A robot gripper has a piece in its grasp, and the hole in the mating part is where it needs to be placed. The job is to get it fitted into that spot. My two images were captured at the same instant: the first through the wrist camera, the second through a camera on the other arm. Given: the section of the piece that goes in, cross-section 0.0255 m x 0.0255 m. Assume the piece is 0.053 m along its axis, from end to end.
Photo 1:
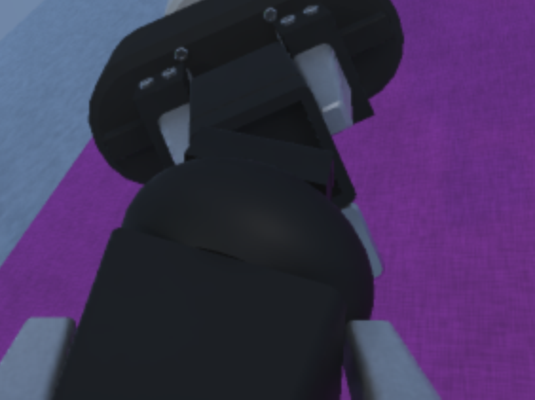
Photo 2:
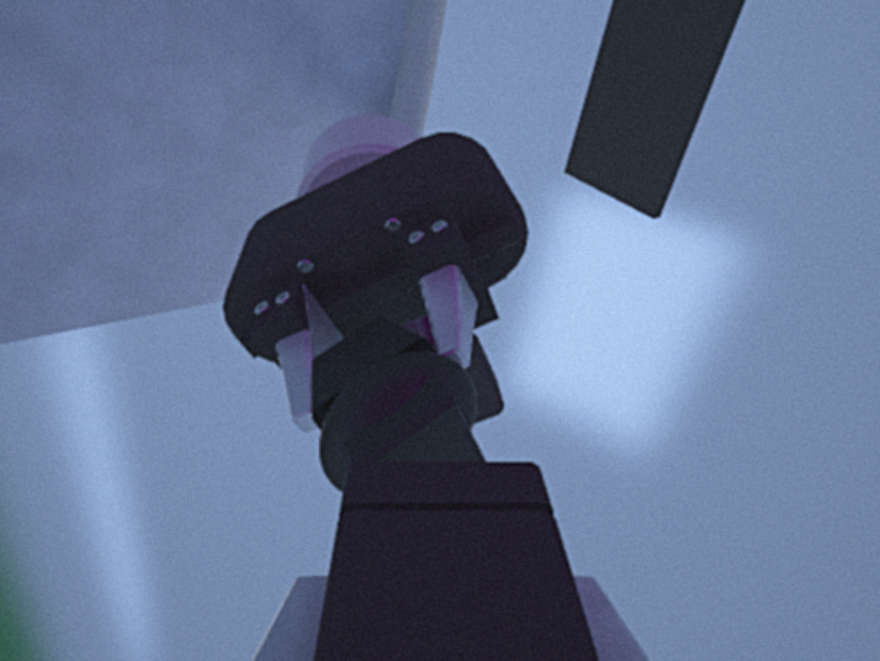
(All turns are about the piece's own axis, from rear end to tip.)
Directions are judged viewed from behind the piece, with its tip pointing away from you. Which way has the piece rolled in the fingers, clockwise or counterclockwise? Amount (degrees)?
counterclockwise, 3 degrees
